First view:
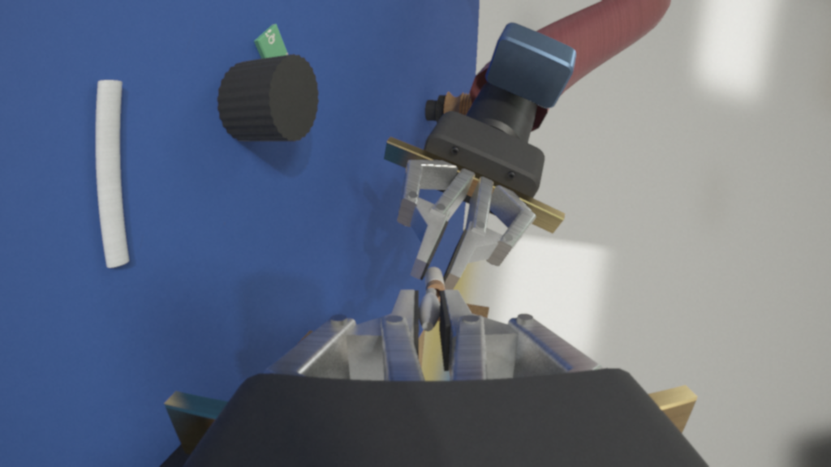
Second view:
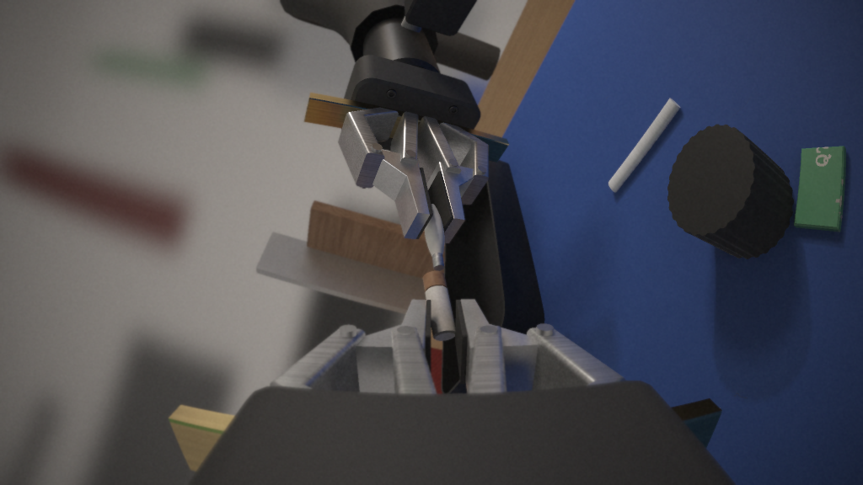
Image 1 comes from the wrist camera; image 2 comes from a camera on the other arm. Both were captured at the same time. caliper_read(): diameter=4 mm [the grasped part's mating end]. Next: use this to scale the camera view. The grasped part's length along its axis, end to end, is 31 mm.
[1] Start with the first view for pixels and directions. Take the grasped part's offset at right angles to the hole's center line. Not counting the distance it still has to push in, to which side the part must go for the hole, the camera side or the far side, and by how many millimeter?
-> To the far side, 1.9 mm.
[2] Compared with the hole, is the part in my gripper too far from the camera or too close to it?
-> It's too close to the camera.
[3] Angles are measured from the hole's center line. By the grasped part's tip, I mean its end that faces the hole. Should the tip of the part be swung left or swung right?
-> It should be swung left.
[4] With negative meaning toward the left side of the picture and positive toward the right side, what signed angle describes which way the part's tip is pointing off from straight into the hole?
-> +4°
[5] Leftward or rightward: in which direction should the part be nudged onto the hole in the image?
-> Rightward
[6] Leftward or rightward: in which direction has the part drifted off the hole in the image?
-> Leftward
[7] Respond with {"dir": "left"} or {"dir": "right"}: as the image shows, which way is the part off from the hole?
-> {"dir": "left"}
